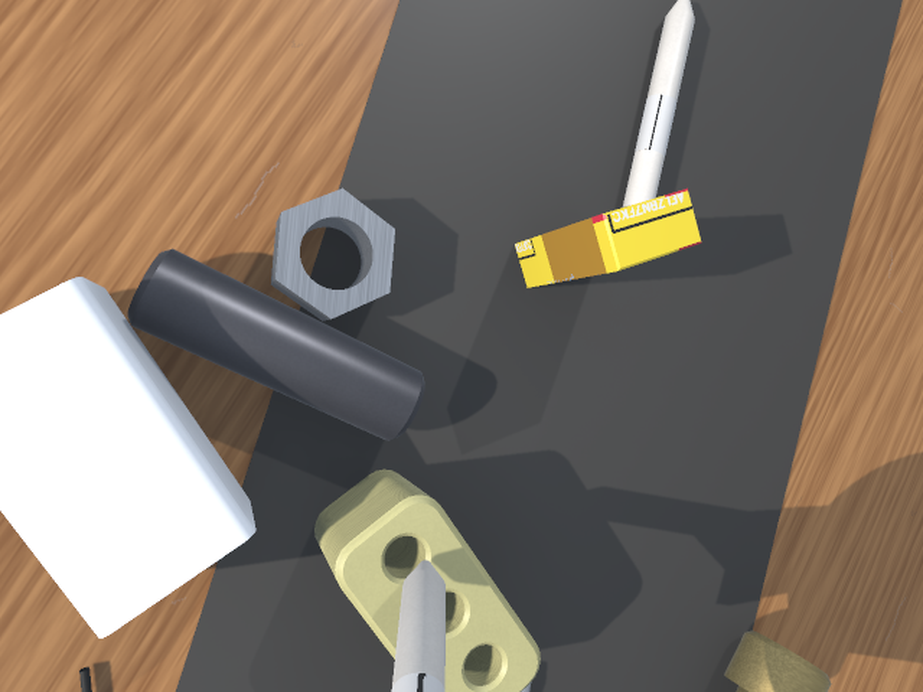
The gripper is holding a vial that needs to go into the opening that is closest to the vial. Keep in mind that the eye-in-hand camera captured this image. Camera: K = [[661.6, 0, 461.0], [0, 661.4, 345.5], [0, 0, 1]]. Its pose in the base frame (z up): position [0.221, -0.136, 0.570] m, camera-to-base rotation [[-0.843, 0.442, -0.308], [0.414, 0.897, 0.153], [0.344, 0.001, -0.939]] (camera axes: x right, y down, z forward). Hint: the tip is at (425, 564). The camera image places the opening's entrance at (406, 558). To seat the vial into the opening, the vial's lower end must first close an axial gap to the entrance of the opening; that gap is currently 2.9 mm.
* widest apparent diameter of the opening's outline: 45 px
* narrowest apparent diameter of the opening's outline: 40 px
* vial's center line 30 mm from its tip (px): (420, 651)
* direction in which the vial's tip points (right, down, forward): [-0.02, -0.30, 0.95]
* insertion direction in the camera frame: [-0.34, 0.00, 0.94]
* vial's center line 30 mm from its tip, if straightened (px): (467, 608)
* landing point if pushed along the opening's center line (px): (422, 560)
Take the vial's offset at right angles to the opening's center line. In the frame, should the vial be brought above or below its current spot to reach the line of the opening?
Above
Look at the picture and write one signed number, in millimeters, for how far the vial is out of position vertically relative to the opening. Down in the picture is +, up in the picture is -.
+1 mm
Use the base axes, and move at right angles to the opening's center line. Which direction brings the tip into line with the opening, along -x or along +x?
+x
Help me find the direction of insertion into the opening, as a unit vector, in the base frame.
[0.00, 0.00, -1.00]
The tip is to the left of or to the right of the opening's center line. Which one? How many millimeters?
right, 4 mm
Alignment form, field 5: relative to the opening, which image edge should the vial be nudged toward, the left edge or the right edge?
Left edge
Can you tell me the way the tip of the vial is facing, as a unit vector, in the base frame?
[-0.41, -0.13, -0.90]
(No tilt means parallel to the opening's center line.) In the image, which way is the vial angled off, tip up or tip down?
Tip up
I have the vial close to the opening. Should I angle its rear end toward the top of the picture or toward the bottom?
Top
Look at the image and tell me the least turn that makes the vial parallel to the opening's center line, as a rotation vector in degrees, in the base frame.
[8, -24, 0]
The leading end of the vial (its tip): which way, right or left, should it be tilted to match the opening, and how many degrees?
Left, 18°
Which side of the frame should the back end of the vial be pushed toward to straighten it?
Right
